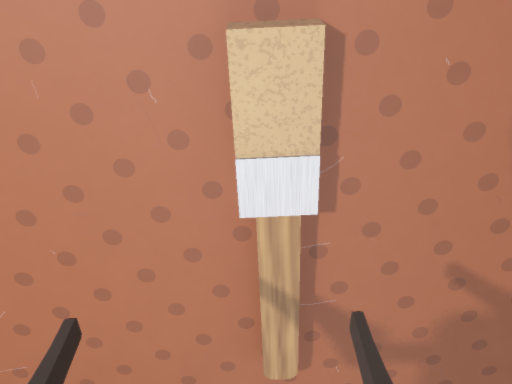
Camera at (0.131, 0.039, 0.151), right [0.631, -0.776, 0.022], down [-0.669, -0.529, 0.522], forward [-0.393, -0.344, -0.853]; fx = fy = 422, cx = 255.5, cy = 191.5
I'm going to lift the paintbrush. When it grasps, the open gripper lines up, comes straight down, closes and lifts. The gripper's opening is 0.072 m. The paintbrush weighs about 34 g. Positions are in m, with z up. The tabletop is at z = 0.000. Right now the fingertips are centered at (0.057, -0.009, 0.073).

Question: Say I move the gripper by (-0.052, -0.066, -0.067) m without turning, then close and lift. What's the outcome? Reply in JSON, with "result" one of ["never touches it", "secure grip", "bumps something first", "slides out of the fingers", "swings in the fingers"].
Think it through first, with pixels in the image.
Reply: Open fingertips: (196, 331) and (339, 327)
Their height above the table: 0.006 m
Way in: clear.
The fingers overlap it by 0.006 m from their tips.
Width at the pads: 0.017 m
Once gripped, the pads press on it head-on.
Weight: about 34 g
Center of mass: (277, 220), 0.067 m horizontally from the middle of where it's gripped
The pads can hold that.
Answer: {"result": "secure grip"}
